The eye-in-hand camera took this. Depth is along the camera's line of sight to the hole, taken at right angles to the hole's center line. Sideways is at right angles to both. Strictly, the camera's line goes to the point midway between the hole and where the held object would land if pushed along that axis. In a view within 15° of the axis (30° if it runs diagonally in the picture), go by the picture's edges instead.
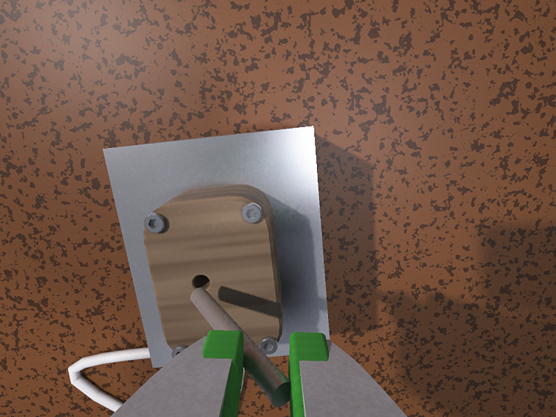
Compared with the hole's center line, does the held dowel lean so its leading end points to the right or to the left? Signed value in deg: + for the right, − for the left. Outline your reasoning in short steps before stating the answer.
Leading end at (198, 295)
30 mm back along its center line: (246, 351)
If it were straight, that would be at (166, 366)
The difference has a component of 68.1 px to the right
At about 4.58 px/mm, that's 68.1 / 4.58 = 14.9 mm
Its tail end leans asin(14.9 / 30) = 30° that way, so its leading end points to the left
Answer: -30

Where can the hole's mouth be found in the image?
(201, 283)

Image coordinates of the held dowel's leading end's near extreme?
(201, 287)

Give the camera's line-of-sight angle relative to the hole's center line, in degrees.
29°

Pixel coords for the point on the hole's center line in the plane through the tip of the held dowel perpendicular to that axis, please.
(195, 295)

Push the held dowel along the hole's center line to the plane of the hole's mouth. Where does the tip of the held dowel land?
(204, 283)
